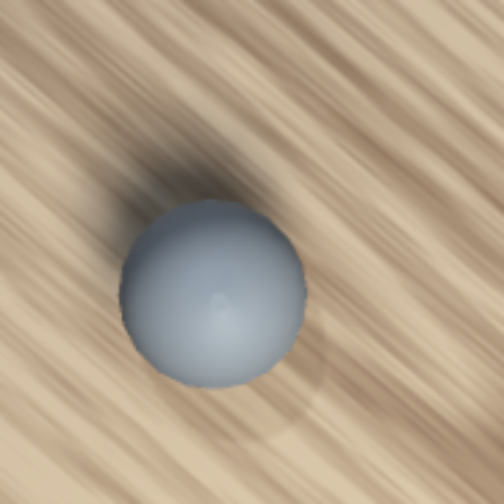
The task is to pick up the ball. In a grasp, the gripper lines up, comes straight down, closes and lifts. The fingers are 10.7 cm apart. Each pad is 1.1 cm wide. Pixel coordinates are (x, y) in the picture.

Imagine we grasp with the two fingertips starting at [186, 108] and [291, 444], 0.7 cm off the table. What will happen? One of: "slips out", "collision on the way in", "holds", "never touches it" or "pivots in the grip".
holds
